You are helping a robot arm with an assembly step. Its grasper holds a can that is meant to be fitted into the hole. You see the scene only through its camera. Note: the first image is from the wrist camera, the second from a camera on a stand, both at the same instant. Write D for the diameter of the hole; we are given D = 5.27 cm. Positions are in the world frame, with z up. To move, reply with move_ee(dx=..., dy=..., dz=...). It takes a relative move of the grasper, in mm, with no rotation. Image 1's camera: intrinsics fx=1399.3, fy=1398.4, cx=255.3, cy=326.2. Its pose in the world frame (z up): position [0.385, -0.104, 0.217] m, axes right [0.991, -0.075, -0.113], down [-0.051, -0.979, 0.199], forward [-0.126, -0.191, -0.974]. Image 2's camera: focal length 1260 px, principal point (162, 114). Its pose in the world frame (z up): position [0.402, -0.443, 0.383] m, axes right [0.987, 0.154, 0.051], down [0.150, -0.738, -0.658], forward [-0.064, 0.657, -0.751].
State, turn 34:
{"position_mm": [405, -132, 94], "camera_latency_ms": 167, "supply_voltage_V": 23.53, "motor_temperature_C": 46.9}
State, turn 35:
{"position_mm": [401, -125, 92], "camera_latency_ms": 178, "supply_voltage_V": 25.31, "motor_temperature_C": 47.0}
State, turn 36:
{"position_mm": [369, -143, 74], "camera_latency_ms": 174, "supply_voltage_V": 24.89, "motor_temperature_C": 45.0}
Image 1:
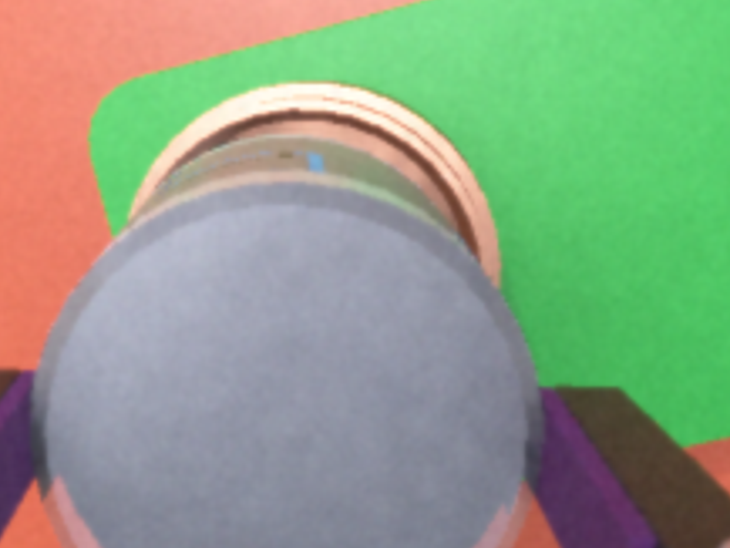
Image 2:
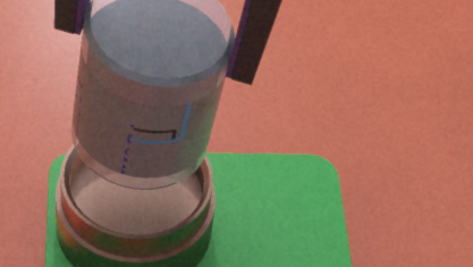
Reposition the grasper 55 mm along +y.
move_ee(dx=0, dy=55, dz=0)
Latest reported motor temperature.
45.0 C
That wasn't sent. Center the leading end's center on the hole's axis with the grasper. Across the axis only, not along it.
move_ee(dx=0, dy=0, dz=0)
